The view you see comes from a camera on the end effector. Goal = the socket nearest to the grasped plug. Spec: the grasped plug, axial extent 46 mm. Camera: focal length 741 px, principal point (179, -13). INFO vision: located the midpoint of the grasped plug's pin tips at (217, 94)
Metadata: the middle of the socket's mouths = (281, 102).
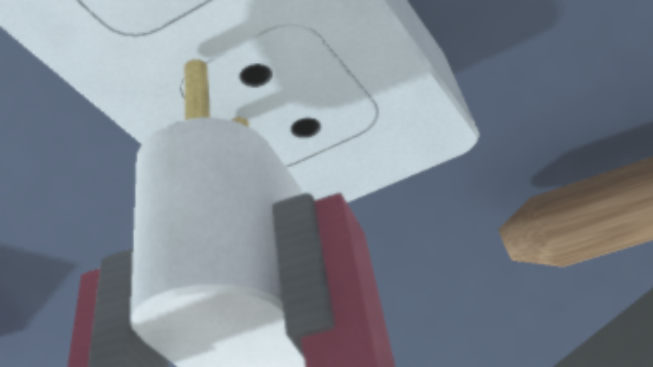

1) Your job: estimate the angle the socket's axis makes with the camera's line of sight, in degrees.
48
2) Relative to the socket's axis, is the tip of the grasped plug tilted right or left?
Right
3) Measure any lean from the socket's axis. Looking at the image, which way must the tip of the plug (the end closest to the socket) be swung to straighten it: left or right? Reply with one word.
left
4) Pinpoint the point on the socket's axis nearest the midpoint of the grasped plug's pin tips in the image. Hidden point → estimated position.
(283, 110)
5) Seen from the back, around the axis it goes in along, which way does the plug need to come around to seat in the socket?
Counterclockwise
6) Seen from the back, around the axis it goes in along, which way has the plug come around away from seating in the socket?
Clockwise
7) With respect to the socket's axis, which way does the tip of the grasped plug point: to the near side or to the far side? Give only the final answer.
Near side
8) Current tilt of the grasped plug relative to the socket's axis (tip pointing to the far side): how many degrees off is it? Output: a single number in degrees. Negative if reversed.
-3
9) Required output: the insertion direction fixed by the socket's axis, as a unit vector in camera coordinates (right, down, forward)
[-0.03, -0.63, 0.78]
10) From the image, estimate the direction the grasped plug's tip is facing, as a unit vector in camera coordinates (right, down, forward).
[-0.01, -0.67, 0.74]
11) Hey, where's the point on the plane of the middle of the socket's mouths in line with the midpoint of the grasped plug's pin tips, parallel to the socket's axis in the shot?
(217, 87)
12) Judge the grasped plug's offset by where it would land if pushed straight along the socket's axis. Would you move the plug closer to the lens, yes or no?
No
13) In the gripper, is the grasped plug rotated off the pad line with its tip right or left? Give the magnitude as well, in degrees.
3° right
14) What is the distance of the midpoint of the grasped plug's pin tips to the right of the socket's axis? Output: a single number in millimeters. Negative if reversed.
-11.9
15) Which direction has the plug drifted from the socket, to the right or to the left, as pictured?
It has drifted to the left.
